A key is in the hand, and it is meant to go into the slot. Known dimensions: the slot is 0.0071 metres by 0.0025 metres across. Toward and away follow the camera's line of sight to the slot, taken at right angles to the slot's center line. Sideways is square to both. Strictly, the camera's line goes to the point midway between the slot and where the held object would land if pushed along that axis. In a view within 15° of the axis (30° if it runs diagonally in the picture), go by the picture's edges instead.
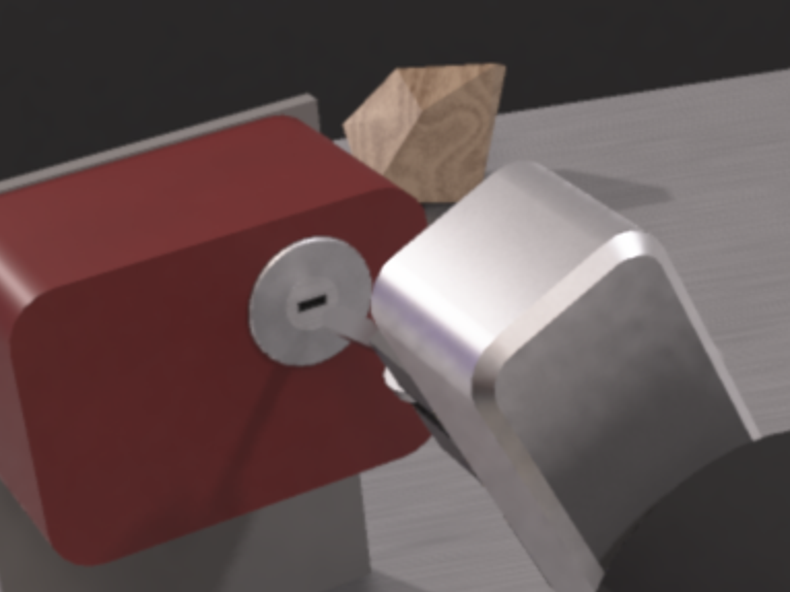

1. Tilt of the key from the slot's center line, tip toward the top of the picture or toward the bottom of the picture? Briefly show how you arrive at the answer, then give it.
Tip at (328, 314)
10 mm back along its center line: (352, 325)
If it were straight, that would be at (349, 331)
The difference has a component of 7.0 px toward the top of the picture
At about 4.71 px/mm, that's 7.0 / 4.71 = 1.5 mm
Its rear end leans asin(1.5 / 10) = 9° that way, so its tip points toward the bottom of the picture
Final answer: Down
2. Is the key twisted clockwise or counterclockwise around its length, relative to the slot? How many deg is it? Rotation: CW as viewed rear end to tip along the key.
25° counterclockwise
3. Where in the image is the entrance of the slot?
(312, 303)
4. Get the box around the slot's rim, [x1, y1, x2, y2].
[297, 293, 327, 313]
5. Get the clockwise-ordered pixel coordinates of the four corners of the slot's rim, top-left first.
(297, 302), (326, 293), (327, 303), (298, 313)
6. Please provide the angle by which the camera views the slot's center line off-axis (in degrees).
35
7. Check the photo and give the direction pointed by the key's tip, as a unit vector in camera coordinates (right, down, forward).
[-0.51, -0.30, 0.81]
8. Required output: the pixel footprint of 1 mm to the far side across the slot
3.8
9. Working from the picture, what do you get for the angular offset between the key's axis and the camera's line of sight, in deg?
34
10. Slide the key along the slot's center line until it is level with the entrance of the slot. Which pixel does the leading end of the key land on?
(317, 305)
